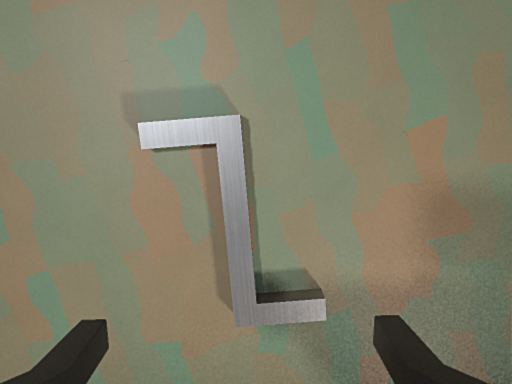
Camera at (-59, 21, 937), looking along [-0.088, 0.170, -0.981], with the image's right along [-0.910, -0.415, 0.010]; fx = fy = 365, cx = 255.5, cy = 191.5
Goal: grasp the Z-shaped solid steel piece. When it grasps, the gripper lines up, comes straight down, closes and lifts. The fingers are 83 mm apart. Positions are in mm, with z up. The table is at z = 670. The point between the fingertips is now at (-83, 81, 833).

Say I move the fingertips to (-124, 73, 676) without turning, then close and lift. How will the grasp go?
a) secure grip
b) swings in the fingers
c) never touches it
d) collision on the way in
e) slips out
d

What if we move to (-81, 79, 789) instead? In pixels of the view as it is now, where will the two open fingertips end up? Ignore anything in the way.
(143, 269) and (337, 266)

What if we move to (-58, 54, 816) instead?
(85, 210) and (330, 207)

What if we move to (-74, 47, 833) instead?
(117, 226) and (399, 223)

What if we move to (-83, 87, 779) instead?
(149, 277) and (329, 275)
